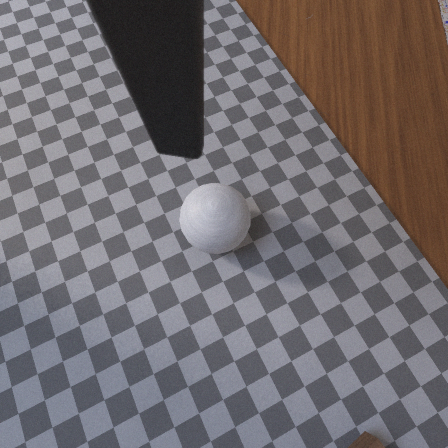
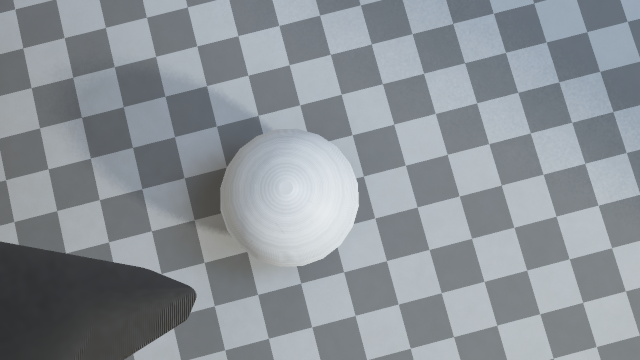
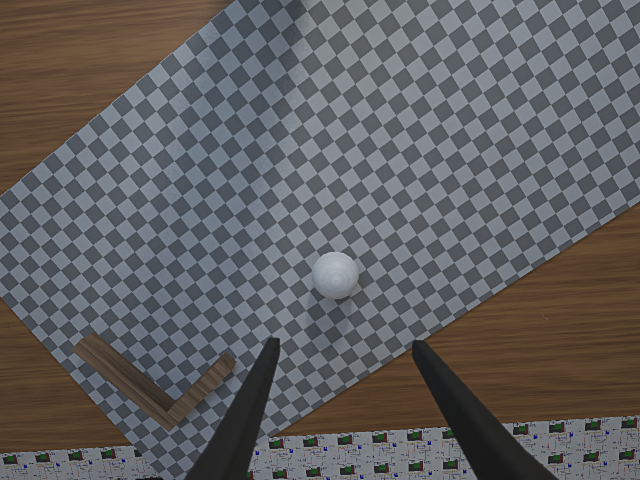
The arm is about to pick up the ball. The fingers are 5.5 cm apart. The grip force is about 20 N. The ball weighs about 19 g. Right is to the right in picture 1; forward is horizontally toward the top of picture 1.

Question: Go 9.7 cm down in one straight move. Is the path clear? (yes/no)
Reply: yes
